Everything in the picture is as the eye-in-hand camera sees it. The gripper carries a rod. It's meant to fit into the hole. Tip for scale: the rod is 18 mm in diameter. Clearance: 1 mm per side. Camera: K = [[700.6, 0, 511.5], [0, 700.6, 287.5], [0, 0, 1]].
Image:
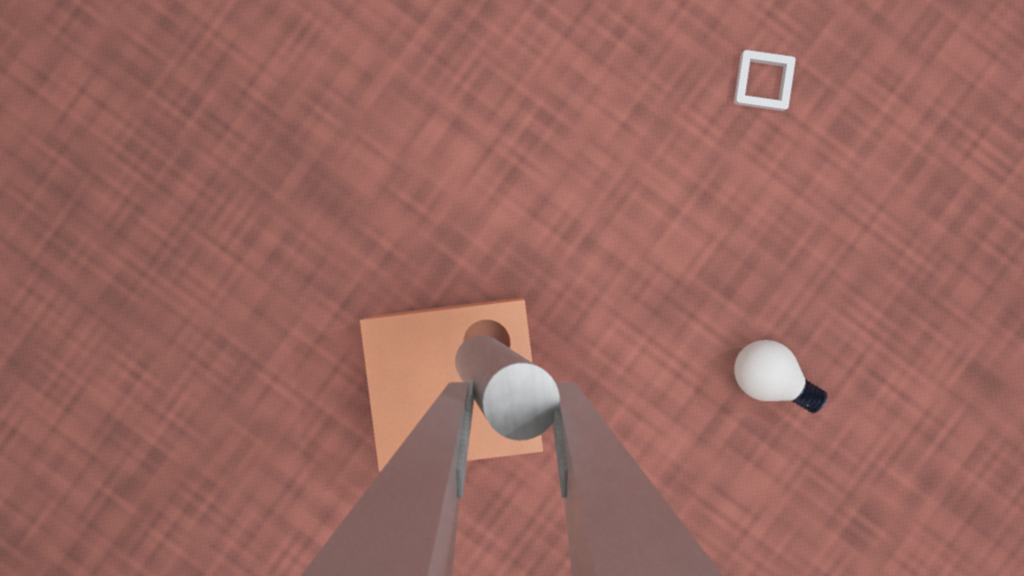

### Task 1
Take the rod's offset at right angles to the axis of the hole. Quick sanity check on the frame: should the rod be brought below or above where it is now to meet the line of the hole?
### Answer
Above
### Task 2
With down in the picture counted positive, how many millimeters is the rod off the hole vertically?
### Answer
0.8 mm
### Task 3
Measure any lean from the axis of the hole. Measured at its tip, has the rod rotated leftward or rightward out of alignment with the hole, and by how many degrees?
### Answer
Leftward, 9°
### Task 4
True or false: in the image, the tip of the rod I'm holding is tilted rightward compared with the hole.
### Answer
False
